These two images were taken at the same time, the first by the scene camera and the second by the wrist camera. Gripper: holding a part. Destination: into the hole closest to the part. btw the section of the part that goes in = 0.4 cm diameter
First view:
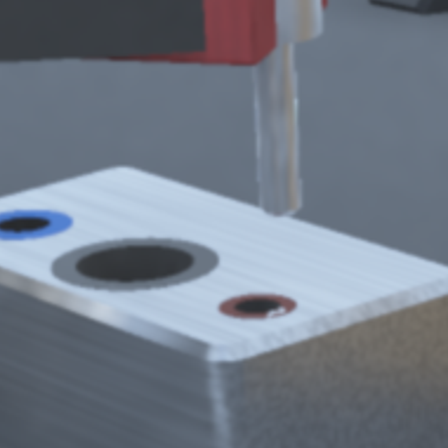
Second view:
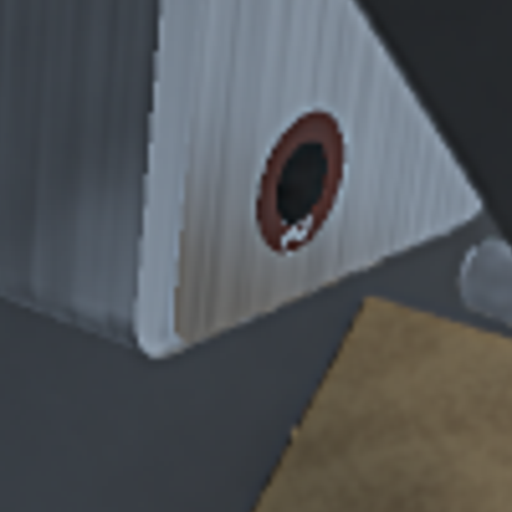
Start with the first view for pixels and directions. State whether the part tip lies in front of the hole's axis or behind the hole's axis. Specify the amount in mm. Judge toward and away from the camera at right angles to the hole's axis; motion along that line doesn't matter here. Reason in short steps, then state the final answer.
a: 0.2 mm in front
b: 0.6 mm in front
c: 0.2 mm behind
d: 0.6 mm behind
The first view: leading end at (280, 212), hole at (257, 306)
The second view: leading end at (472, 270), hole at (301, 182)
Let g be the gap along the axis, d the offset away from the first view's camera, and s the offset to the right in the first view
s ≈ 2.7 mm
In the first view it looks 9.0 mm out along the axis: 0.95 g + 0.32 d = 9.0
In the second view it looks 1.3 mm across the axis (down is positive): -0.96 d + 0.27 s = 1.3
Solving: g = 9.7 mm, d = -0.6 mm
Final answer: b

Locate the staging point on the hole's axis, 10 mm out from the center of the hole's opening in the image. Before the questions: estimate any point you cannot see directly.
(252, 209)

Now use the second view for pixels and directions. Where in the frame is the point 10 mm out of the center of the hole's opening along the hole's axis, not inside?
(466, 241)

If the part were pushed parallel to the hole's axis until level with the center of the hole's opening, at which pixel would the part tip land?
(315, 213)

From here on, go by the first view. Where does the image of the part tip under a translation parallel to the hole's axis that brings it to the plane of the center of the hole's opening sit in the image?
(285, 307)
